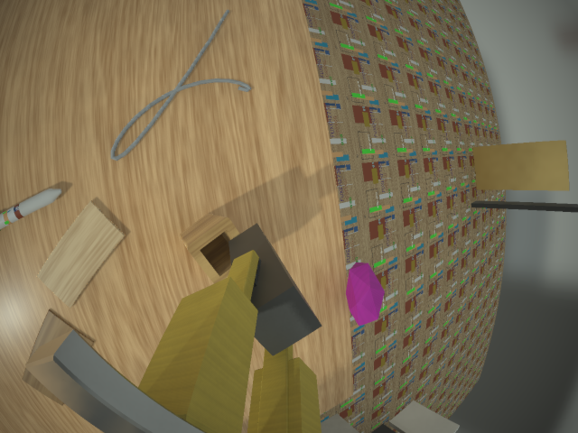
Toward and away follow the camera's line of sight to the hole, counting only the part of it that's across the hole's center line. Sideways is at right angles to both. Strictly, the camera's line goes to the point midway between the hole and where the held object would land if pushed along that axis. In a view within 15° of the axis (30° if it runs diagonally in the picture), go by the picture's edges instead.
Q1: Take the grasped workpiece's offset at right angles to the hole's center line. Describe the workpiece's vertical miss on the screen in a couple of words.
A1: Too far up
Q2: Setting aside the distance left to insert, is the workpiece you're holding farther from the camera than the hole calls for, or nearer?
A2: Farther
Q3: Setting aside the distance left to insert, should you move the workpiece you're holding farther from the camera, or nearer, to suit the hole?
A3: Nearer
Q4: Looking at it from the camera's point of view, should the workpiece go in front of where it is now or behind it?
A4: front
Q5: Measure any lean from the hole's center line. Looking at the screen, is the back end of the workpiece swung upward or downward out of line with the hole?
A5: downward
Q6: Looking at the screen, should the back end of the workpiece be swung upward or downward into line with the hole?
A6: upward
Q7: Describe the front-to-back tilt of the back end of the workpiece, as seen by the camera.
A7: Leaning toward the camera
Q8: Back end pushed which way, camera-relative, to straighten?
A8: Away from the camera.
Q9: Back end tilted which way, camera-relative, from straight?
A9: Toward the camera.
